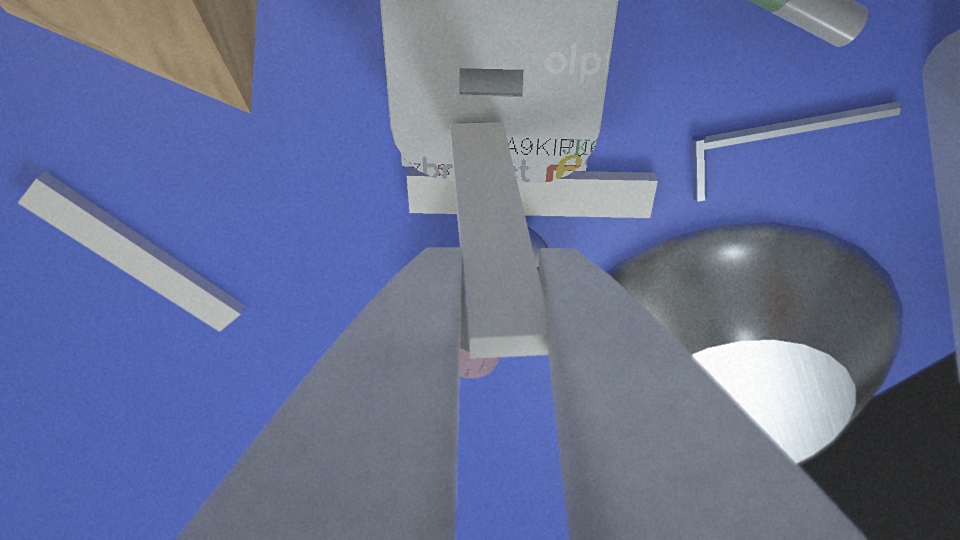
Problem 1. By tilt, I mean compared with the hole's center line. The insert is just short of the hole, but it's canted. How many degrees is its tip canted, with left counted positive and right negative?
+6°

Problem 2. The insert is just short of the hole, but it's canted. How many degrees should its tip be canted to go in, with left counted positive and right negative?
-6°

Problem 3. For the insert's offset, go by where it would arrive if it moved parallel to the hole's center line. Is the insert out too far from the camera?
Yes

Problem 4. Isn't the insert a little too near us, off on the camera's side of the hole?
No

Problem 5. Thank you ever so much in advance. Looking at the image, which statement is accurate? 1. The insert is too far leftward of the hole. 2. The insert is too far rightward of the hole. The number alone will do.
1
